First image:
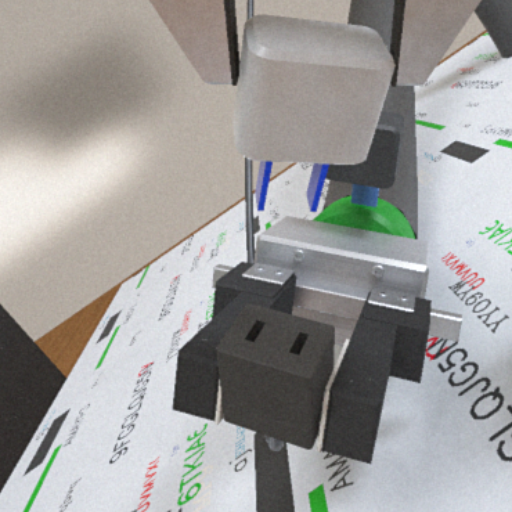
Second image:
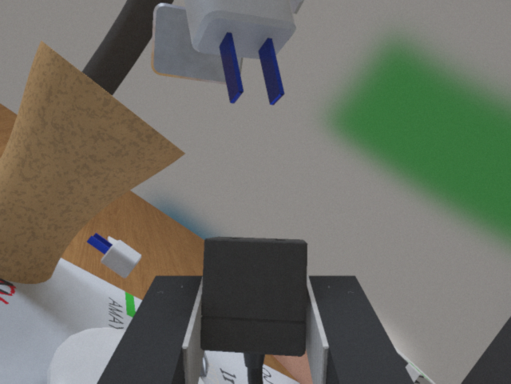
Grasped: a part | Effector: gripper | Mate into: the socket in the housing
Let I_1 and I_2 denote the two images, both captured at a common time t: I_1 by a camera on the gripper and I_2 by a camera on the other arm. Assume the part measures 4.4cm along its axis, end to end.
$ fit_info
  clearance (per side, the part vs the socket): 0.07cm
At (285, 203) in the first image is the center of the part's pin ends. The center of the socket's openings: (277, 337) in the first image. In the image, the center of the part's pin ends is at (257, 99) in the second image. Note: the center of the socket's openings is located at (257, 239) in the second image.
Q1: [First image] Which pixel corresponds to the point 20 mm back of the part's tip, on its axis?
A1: (299, 136)

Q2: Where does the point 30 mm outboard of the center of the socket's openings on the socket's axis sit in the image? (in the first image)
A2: (274, 244)

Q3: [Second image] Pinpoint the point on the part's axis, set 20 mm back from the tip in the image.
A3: (244, 36)

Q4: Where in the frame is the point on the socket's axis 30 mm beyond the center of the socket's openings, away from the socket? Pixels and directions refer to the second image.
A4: (261, 134)

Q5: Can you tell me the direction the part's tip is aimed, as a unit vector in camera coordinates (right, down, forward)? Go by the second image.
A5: [0.19, 0.96, -0.21]

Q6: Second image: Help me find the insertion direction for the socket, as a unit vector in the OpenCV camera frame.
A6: [-0.03, 1.00, -0.09]

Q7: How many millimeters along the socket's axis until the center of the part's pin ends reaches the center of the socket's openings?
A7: 38.5 mm

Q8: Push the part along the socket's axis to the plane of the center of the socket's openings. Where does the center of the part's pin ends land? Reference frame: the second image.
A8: (253, 239)

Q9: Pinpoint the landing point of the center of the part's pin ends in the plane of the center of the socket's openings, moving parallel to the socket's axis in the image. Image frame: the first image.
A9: (287, 324)

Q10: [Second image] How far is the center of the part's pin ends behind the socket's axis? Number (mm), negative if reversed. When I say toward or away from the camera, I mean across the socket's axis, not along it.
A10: -5.2

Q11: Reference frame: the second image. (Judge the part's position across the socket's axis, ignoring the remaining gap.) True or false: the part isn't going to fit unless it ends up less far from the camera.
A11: False

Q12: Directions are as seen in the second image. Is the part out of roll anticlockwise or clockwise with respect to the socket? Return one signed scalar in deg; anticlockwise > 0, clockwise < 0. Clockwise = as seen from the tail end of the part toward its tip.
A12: 31

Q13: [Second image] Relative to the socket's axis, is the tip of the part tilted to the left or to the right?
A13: right

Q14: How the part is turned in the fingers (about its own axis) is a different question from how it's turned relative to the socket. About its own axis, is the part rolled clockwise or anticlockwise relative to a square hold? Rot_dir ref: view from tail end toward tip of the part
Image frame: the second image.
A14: anticlockwise

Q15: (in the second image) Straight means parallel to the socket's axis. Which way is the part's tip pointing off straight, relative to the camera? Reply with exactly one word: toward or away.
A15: toward

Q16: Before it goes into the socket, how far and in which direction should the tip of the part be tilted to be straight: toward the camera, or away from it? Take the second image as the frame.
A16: 7° away from the camera
